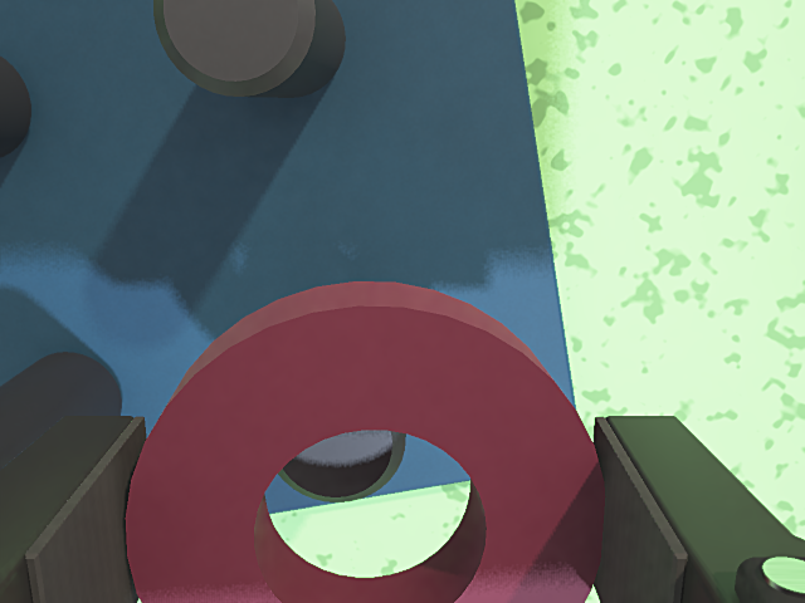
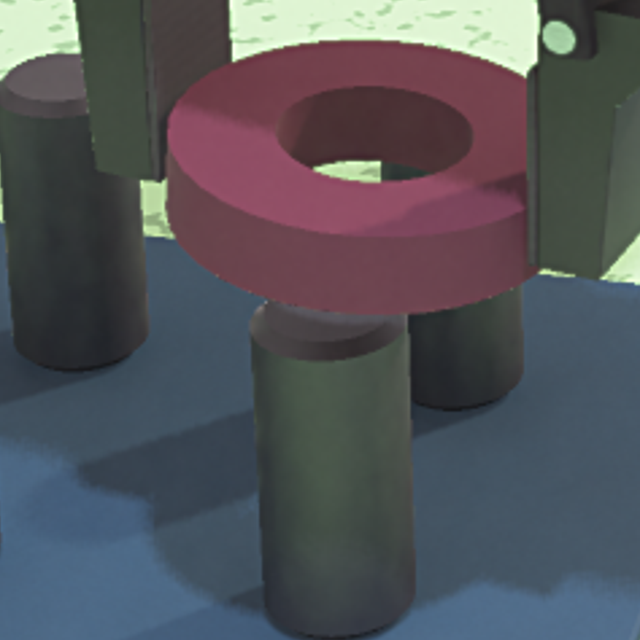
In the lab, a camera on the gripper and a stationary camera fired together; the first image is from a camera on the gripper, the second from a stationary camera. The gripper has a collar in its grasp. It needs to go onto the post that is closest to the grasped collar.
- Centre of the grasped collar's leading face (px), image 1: (368, 487)
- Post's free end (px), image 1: (333, 444)
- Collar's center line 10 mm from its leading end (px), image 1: (370, 527)
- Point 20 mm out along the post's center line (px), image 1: (317, 512)
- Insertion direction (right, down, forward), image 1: [0.02, -0.25, 0.97]
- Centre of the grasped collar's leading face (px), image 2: (370, 209)
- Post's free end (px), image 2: (328, 309)
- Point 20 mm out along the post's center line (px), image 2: (323, 182)
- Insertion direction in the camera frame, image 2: [-0.03, 0.92, 0.38]
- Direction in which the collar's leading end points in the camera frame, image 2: [-0.12, 0.91, 0.40]
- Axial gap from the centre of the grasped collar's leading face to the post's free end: 16.4 mm
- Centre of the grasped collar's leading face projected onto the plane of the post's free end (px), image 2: (374, 312)
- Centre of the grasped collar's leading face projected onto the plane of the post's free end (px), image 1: (375, 434)
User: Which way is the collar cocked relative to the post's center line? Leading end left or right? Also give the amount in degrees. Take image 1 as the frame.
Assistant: Left, 5.1°
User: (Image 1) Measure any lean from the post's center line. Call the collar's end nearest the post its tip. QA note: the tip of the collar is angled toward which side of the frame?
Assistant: Left
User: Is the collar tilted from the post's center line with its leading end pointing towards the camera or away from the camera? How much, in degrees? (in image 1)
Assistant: Away, 1.0°
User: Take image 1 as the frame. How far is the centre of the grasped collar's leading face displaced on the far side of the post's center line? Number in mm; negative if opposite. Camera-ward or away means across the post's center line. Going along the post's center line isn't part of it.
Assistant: -2.8
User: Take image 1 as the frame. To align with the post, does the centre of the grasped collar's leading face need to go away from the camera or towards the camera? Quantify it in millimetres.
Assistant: Away, 2.8 mm
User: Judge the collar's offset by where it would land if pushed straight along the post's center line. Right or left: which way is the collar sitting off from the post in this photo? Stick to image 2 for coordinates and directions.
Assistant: right
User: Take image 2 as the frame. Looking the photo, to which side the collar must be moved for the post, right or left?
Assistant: Left
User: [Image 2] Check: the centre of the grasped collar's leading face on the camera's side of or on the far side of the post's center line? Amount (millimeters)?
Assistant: Camera's side, 1.6 mm
